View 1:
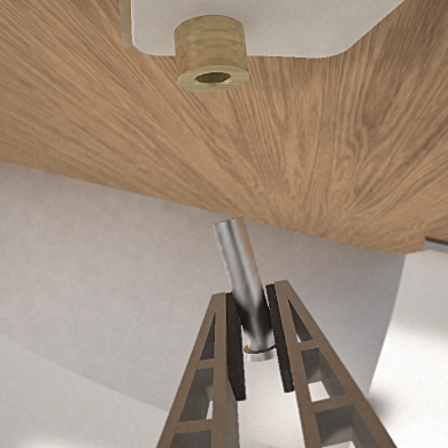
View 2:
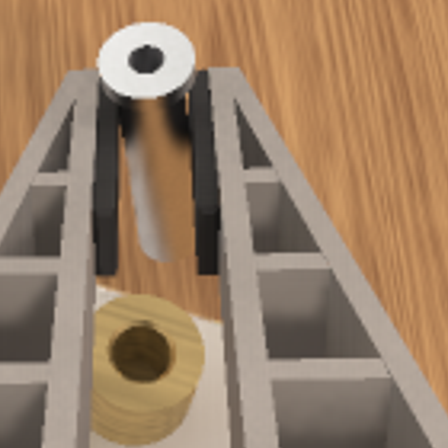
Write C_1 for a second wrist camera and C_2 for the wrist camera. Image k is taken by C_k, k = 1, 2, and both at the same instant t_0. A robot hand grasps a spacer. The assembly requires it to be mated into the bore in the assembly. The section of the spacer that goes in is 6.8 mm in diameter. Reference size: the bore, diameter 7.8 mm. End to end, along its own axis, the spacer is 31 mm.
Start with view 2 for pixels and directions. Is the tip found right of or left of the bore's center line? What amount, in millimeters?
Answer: 0.4 mm left
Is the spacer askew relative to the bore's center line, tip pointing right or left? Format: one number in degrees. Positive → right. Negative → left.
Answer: +12
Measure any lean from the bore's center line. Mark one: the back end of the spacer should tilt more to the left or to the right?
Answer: right
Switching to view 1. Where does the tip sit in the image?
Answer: (227, 220)
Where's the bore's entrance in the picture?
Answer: (213, 79)
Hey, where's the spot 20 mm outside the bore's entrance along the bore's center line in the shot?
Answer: (220, 166)
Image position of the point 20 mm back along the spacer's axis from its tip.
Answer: (252, 307)
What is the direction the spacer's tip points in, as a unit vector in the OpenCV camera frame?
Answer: [-0.28, -0.96, 0.00]
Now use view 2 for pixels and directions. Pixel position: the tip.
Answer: (169, 236)
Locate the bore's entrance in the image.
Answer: (142, 351)
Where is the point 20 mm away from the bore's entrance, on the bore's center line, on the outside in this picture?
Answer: (160, 282)
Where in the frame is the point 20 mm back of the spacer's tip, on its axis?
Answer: (155, 130)
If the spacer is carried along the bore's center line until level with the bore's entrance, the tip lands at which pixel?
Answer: (138, 352)
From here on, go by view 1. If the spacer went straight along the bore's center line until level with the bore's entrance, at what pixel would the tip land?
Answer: (215, 79)
